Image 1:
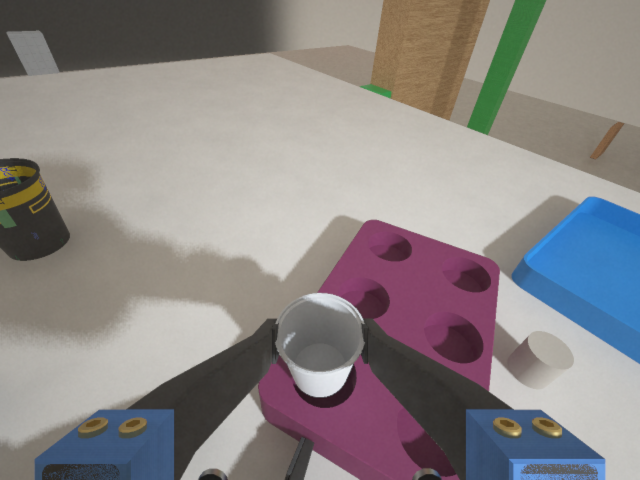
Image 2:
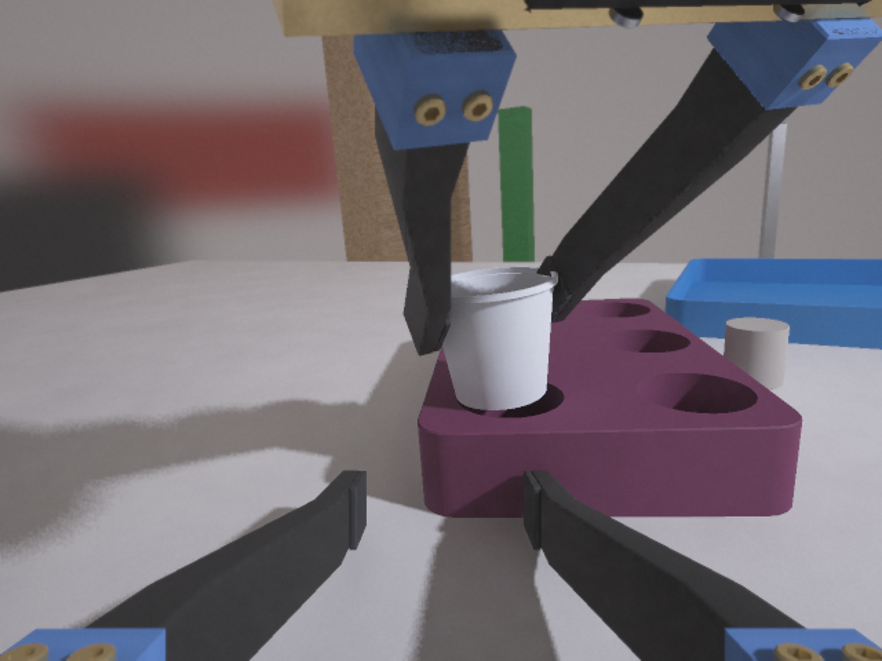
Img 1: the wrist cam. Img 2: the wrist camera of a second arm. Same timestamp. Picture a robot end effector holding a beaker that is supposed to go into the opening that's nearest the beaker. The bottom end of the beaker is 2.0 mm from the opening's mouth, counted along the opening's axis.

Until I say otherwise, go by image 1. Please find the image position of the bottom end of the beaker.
(319, 368)
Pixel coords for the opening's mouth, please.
(324, 373)
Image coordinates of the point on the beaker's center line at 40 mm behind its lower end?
(319, 329)
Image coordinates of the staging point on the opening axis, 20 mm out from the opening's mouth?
(326, 356)
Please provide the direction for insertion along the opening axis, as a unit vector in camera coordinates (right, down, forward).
[-0.06, 0.75, 0.66]
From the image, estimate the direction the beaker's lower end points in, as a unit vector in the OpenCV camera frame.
[0.00, 0.75, 0.66]
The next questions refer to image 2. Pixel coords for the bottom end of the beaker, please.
(500, 390)
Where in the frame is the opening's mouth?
(510, 396)
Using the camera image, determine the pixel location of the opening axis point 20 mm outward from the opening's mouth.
(508, 342)
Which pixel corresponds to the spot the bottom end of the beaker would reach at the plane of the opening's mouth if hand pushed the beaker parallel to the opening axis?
(501, 395)
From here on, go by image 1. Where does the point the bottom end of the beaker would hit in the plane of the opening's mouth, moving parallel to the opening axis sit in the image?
(319, 369)
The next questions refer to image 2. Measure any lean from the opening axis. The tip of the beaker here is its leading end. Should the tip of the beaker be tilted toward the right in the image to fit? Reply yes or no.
no
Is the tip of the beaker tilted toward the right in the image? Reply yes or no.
yes
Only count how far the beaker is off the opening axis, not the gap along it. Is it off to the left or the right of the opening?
left
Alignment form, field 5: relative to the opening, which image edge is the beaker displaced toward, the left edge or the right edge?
Left edge
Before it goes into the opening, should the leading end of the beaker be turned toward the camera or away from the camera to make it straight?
toward
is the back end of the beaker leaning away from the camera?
no
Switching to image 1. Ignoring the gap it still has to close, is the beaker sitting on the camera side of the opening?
No
